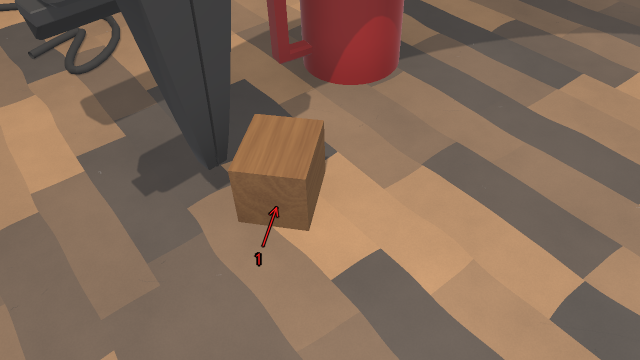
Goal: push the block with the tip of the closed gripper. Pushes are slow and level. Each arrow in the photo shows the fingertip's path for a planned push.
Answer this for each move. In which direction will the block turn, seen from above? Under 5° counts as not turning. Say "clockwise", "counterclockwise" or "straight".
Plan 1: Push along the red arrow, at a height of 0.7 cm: straight
